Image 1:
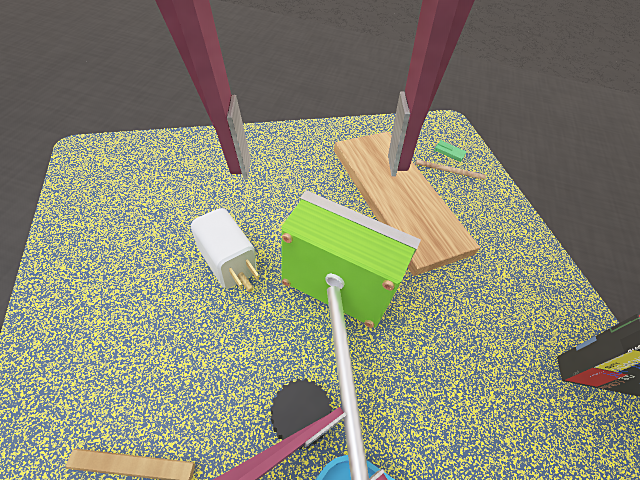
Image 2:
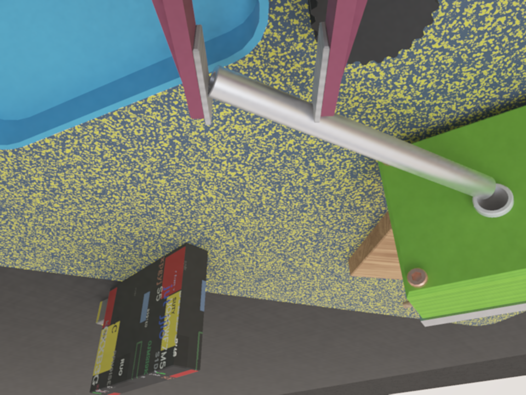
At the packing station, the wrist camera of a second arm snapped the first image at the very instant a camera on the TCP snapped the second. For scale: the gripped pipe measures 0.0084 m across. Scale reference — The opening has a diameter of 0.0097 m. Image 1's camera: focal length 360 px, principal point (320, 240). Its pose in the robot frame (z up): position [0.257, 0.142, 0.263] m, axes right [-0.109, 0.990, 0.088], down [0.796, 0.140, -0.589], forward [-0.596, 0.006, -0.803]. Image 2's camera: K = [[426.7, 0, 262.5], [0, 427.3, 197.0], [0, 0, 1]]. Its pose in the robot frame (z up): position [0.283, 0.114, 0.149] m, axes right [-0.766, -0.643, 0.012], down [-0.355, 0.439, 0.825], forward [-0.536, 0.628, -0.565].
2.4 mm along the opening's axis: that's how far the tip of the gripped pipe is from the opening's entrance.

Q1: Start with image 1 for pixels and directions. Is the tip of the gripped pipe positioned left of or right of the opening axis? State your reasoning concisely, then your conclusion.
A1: Tip at (333, 289), opening at (333, 282)
Gap along the axis ≈ 2.4 mm
Pushed straight in, it lands at (334, 286)
Its miss has a component of 2.6 px right
Scale that way ≈ 1.59 px/mm
Offset = 2.6 / 1.59 = 1.6 mm
=> right

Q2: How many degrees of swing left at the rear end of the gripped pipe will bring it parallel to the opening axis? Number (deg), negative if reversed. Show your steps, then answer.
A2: Tip at (333, 289)
50 mm back along its center line: (344, 370)
If it were straight, that would be at (294, 359)
The difference has a component of 49.2 px right
At about 1.83 px/mm, that's 49.2 / 1.83 = 26.9 mm
Its rear end leans asin(26.9 / 50) = 33° that way, so its tip points left
=> +33

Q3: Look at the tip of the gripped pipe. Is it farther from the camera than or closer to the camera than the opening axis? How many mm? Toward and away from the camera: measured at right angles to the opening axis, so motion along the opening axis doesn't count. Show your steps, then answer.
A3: Image 1: tip at (333, 289), opening at (333, 282)
Image 2: tip at (484, 187), opening at (492, 198)
Let g be the gap along the axis, d the offset away from image 1's camera, and s the offset to the right in image 1
s ≈ 1.6 mm
In image 1 it looks 3.7 mm out along the axis: 0.87 g + 0.49 d = 3.7
In image 2 it looks 4.0 mm out along the axis: 0.49 g + 0.87 d + 0.01 s = 4.0
Solving: g = 2.5 mm, d = 3.2 mm
=> 3.2 mm farther
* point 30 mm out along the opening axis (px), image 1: (312, 322)
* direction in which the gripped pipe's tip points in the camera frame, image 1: [-0.10, -0.81, 0.57]
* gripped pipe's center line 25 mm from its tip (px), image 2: (432, 166)
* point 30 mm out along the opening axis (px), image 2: (481, 149)
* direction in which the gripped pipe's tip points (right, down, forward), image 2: [0.89, 0.26, 0.38]
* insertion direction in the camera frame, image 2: [0.49, 0.49, 0.72]
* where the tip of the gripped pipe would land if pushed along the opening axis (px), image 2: (485, 191)

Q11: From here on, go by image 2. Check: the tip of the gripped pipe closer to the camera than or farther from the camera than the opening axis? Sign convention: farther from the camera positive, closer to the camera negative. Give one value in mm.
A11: +3.3

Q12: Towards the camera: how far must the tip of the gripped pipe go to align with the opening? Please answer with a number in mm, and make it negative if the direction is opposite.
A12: +3.3
